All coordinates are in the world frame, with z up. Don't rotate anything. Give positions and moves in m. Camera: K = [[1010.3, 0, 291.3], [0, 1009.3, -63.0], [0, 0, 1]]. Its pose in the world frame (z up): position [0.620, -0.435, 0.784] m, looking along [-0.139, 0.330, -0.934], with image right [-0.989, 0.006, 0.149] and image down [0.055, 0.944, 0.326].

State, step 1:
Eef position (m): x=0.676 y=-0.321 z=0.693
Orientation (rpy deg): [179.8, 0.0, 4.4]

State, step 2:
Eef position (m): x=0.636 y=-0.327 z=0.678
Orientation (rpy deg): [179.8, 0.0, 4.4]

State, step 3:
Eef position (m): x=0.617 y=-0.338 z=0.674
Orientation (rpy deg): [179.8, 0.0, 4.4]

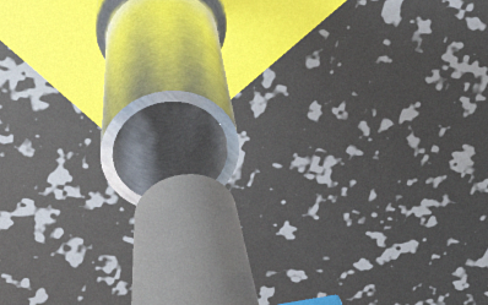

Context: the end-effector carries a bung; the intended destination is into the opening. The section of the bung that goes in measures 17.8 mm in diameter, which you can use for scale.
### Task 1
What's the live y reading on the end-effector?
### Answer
-0.338 m
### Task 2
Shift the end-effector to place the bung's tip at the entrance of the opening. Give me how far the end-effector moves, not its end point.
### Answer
x=0.002 y=-0.006 z=-0.008
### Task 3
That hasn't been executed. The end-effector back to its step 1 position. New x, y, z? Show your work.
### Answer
Now at x=0.617 y=-0.338 z=0.674
Move by x=0.059 y=0.017 z=0.019
x: 0.617 + 0.059 = 0.676
y: -0.338 + 0.017 = -0.321
z: 0.674 + 0.019 = 0.693
So: x=0.676 y=-0.321 z=0.693
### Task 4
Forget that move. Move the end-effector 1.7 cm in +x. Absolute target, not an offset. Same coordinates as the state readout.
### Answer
x=0.634 y=-0.338 z=0.674
